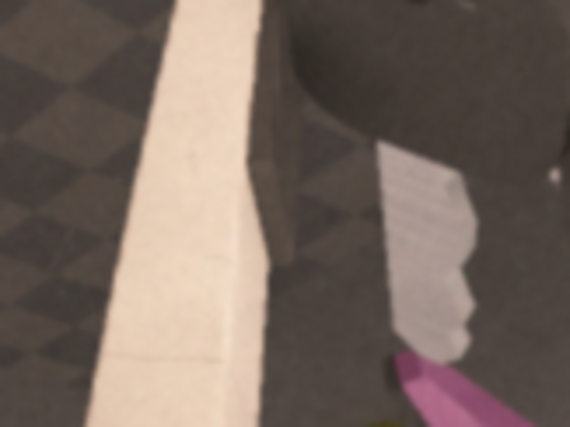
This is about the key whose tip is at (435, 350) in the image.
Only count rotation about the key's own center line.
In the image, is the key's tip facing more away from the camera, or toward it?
Away
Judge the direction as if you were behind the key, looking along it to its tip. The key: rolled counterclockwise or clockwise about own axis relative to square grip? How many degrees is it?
28.4° clockwise
